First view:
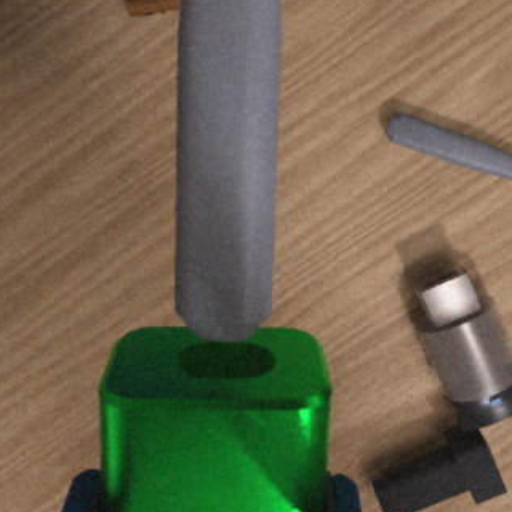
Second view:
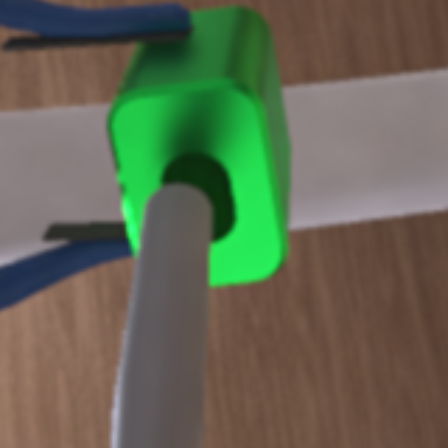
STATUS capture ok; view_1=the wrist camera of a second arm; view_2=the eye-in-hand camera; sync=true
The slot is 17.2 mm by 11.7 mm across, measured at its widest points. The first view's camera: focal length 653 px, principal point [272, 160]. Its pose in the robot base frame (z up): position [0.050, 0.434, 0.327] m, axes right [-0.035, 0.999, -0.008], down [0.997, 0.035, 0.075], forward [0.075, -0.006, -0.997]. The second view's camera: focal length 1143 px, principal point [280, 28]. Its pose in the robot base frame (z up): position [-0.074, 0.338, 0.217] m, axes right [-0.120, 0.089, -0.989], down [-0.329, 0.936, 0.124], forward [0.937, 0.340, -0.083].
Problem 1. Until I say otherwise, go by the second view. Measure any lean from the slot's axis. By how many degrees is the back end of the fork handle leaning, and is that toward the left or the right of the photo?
3.7°, toward the right.

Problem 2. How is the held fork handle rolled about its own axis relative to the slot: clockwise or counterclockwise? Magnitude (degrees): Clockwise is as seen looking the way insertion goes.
11.8 deg clockwise

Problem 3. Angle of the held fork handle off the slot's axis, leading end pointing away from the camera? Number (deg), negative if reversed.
1.0

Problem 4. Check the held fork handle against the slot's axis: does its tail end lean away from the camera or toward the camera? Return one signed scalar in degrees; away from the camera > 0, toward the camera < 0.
-1.0

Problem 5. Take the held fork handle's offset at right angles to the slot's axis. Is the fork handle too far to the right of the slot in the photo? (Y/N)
N

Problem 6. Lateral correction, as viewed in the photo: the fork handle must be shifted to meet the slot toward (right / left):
Right

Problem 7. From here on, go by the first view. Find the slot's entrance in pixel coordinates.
[225, 359]

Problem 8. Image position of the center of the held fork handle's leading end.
[222, 332]

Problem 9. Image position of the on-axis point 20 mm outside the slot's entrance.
[227, 249]

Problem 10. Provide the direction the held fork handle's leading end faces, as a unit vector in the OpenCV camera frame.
[-0.04, 0.99, 0.16]

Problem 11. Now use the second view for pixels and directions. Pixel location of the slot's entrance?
[198, 199]

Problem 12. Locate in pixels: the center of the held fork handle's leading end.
[178, 217]

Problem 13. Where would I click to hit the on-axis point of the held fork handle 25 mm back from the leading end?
[170, 307]

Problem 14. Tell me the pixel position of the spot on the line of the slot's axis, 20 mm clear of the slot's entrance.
[185, 265]

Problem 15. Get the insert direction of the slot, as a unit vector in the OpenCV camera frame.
[0.03, -0.34, 0.94]

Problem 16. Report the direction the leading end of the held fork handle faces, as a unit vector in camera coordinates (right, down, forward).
[-0.04, -0.34, 0.94]

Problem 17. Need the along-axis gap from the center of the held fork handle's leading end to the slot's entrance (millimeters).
6.4

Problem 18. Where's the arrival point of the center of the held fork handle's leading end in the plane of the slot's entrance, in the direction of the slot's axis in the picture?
[182, 198]

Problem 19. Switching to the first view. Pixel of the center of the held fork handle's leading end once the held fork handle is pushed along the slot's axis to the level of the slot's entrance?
[221, 367]
